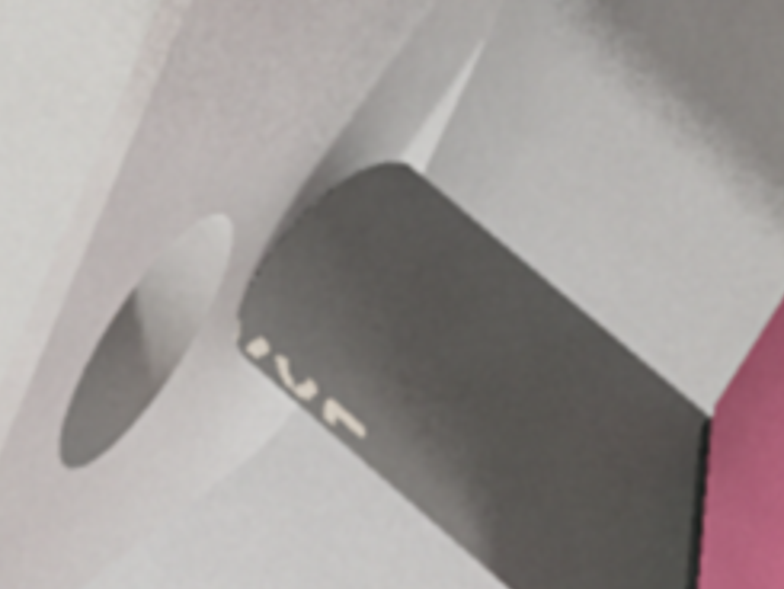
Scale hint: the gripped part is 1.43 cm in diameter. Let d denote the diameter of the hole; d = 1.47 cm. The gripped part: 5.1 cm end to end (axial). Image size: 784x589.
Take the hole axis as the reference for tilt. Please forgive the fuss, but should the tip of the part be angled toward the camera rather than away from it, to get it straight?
Yes
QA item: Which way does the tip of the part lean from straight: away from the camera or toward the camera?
The tip leans 10° away from the camera.
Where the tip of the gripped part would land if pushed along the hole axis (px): (299, 243)
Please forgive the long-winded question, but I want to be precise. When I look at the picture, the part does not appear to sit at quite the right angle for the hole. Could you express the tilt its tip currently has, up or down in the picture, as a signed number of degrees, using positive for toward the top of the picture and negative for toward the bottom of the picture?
+10°
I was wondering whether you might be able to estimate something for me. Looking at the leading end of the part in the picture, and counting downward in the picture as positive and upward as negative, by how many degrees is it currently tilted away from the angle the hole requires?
-10°
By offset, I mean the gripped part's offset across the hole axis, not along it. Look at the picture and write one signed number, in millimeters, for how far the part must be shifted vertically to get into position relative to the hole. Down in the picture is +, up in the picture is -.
+8.6 mm
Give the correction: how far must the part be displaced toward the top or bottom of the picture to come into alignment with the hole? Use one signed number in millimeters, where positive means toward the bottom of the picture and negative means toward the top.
+8.6 mm
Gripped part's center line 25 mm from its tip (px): (652, 538)
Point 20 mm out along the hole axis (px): (491, 545)
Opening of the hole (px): (148, 342)
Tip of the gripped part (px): (324, 258)
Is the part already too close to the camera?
No
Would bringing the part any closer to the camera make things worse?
No
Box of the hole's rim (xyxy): [58, 214, 231, 469]
